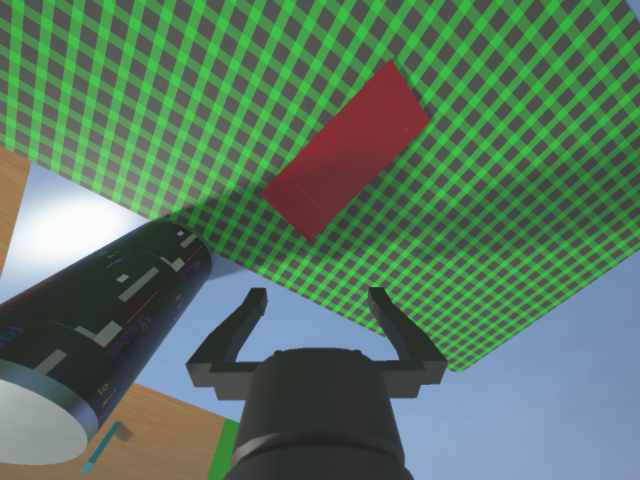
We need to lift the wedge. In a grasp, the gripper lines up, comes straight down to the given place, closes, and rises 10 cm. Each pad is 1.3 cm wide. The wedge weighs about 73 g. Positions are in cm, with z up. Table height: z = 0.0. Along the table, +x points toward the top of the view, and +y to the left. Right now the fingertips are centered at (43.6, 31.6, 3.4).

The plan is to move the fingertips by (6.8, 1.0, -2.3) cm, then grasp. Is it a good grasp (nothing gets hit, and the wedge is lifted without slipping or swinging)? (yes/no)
no

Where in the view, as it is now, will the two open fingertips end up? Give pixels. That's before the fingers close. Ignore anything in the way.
(249, 197) and (355, 196)

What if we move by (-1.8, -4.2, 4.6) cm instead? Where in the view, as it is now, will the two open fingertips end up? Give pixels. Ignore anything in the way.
(325, 368) and (449, 367)

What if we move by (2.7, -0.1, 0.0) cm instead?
(264, 263) and (372, 263)

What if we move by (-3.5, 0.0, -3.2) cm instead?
(277, 301) and (357, 300)

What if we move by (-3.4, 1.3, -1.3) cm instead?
(259, 315) and (346, 315)
